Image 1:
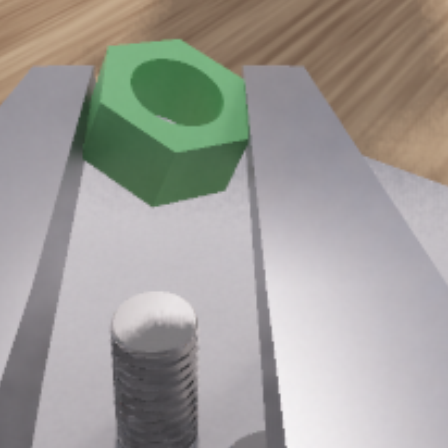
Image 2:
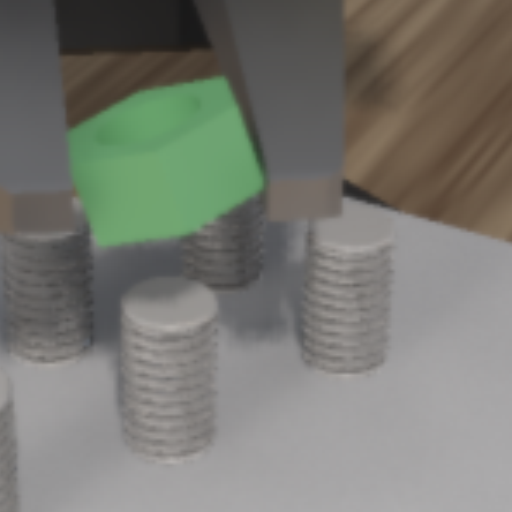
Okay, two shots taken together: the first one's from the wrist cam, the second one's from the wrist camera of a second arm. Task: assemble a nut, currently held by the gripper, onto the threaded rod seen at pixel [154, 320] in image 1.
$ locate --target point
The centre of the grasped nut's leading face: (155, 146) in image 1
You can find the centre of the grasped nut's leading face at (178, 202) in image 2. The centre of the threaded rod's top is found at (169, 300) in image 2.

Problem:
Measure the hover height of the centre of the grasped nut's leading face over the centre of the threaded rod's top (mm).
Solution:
17
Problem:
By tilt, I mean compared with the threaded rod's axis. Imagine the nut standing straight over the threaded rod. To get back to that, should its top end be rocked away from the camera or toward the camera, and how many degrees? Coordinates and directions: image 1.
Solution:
Away from the camera, 12 degrees.
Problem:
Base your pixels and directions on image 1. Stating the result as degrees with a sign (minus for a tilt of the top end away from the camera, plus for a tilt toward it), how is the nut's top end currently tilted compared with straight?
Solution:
+12°
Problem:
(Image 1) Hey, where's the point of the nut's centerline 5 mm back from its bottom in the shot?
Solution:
(168, 114)
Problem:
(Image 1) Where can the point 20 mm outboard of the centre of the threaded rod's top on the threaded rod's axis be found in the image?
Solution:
(149, 169)
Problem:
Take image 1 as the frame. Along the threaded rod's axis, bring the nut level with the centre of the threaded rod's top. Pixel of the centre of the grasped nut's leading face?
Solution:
(158, 264)
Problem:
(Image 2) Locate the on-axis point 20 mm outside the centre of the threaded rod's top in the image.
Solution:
(169, 124)
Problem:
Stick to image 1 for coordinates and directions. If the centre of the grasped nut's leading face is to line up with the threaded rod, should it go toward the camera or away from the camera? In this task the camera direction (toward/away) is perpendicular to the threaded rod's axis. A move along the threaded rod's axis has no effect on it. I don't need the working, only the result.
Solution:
Toward
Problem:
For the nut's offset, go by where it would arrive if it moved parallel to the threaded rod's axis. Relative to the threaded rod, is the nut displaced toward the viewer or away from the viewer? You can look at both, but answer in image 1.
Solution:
Away from the viewer
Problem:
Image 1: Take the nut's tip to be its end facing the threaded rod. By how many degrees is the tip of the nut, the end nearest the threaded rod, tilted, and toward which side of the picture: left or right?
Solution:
17° to the left
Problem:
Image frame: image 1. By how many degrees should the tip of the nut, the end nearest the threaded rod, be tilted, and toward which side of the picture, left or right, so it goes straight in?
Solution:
17° to the right
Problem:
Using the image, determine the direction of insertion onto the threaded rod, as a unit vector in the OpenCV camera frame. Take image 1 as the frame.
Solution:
[0.00, 0.90, 0.43]
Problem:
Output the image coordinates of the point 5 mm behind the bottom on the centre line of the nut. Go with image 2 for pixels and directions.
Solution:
(160, 154)
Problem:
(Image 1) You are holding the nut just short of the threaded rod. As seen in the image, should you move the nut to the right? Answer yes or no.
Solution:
No
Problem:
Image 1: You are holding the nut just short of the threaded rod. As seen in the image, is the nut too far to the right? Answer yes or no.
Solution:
Yes
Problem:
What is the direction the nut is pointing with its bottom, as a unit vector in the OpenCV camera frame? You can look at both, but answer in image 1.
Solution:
[-0.31, 0.77, 0.56]
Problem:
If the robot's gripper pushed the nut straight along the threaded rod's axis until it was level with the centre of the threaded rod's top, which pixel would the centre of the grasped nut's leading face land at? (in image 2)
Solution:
(178, 350)
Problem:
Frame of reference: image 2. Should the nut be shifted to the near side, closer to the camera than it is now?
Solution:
No
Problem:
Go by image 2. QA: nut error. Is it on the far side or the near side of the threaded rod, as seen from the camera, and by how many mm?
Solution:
Near side, 9 mm
